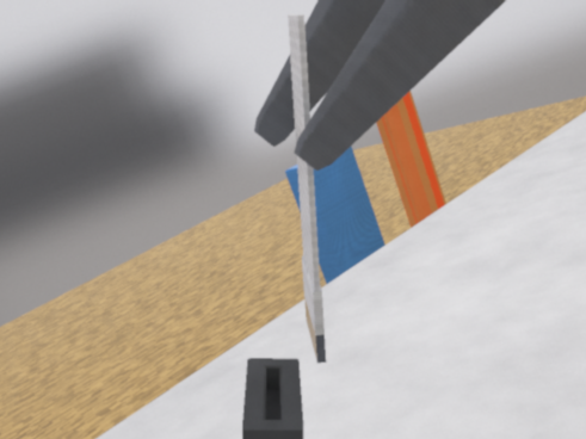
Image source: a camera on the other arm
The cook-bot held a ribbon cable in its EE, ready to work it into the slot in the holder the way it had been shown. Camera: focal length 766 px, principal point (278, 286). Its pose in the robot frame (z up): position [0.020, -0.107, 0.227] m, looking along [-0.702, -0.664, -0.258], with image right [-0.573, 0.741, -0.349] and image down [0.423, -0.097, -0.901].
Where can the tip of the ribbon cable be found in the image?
(315, 339)
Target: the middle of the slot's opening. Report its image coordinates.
(273, 390)
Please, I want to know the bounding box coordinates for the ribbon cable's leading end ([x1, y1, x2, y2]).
[305, 318, 326, 363]
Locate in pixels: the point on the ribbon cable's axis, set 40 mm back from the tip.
(297, 42)
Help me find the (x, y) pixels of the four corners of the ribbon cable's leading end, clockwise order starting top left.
(305, 319), (313, 318), (326, 362), (317, 363)
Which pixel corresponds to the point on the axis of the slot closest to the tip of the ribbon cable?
(273, 340)
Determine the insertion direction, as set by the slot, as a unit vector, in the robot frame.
[0.17, -0.32, -0.93]
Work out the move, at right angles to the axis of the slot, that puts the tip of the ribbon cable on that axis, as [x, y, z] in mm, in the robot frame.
[3.7, -4.1, 2.1]
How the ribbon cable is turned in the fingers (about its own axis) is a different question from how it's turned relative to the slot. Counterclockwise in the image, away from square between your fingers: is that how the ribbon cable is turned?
No
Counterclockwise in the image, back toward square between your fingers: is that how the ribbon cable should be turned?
Yes
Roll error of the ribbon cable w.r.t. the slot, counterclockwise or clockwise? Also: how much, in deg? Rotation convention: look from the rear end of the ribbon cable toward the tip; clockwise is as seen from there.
Counterclockwise, 3°
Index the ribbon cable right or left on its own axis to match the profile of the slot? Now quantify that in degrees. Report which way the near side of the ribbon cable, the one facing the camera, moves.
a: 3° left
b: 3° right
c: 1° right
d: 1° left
a
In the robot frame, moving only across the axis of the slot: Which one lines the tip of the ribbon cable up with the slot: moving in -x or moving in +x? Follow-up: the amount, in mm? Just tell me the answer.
+x, 4 mm
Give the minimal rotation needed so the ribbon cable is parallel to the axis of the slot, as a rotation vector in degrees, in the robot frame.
[-3, -3, 0]
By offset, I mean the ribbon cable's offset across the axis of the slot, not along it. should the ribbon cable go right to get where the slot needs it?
no
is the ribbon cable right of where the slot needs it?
yes
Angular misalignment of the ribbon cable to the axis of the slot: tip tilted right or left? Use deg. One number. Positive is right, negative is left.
4
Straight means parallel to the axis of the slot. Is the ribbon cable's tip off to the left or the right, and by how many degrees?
The right, 4°
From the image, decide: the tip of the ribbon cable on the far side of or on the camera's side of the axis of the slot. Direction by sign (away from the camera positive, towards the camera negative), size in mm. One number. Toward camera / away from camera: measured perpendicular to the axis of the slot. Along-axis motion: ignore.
1
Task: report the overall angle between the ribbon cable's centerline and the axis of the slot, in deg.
5°
